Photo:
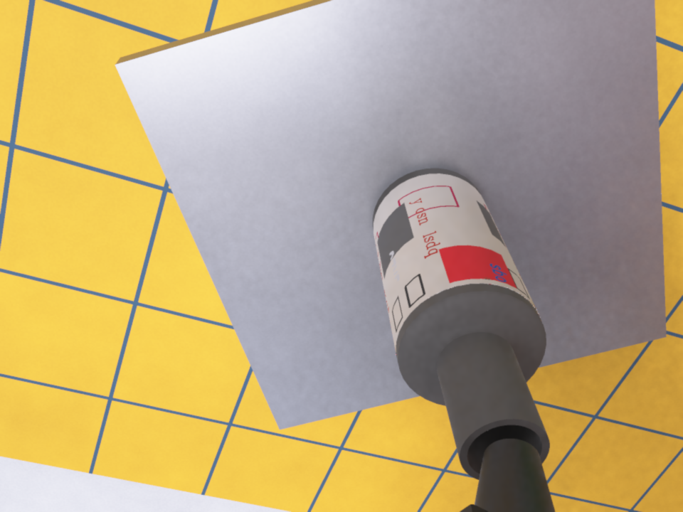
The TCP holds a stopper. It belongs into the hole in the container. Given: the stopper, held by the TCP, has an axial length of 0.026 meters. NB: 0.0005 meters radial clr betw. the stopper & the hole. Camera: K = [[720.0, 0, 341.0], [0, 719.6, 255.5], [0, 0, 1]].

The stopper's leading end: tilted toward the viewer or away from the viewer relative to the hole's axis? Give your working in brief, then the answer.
Leading end at (511, 459)
10 mm back along its center line: (513, 500)
If it were straight, that would be at (525, 501)
The difference has a component of 3.3 px toward the viewer
At about 3.6 px/mm, that's 3.3 / 3.6 = 0.9 mm
Its tail end leans asin(0.9 / 10) = 5° that way, so its leading end points away from the viewer
Answer: Away
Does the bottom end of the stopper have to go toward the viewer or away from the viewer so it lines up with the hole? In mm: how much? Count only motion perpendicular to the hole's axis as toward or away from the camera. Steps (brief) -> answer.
Leading end at (511, 459), hole at (504, 452)
Gap along the axis ≈ 5.4 mm
Pushed straight in, it lands at (504, 438)
Its miss has a component of 13.4 px toward the viewer
Scale that way ≈ 3.45 px/mm
Offset = 13.4 / 3.45 = 3.9 mm
Answer: Away, 3.9 mm
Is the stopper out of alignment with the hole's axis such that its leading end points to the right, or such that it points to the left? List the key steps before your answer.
Leading end at (511, 459)
10 mm back along its center line: (513, 500)
If it were straight, that would be at (525, 501)
The difference has a component of 11.3 px to the left
At about 5.62 px/mm, that's 11.3 / 5.62 = 2.0 mm
Its tail end leans asin(2.0 / 10) = 12° that way, so its leading end points to the right
Answer: Right
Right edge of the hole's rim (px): (541, 441)
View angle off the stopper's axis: 46°
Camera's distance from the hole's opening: 15.3 cm
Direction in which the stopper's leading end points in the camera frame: [0.16, -0.51, 0.85]
